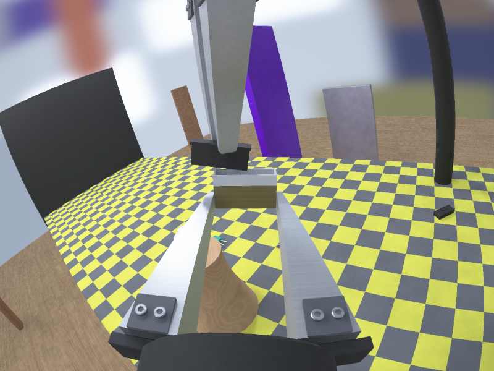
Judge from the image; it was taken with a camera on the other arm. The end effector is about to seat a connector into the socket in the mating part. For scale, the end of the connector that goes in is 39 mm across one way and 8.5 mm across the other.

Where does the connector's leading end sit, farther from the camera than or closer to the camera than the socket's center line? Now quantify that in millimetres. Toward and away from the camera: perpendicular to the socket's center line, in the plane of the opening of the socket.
farther, 7 mm
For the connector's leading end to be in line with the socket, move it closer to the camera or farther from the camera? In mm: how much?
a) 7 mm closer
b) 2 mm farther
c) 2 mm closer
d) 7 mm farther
a
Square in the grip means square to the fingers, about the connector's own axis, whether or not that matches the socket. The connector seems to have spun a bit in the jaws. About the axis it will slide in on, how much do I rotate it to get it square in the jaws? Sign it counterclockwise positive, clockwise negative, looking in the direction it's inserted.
23°
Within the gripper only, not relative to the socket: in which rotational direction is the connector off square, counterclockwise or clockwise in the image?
Clockwise
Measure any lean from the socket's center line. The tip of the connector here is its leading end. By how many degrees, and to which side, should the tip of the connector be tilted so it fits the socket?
8° to the right
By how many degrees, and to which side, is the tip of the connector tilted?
8° to the left
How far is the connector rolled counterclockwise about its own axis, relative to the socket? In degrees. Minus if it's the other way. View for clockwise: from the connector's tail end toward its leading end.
-1
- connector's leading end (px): (219, 165)
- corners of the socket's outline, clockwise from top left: (216, 169), (273, 169), (274, 174), (214, 175)
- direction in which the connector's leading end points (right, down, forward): [-0.11, 0.89, 0.44]
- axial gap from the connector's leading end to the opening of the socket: 3 mm
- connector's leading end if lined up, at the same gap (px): (244, 168)
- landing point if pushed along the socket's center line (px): (219, 169)
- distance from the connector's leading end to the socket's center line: 18 mm
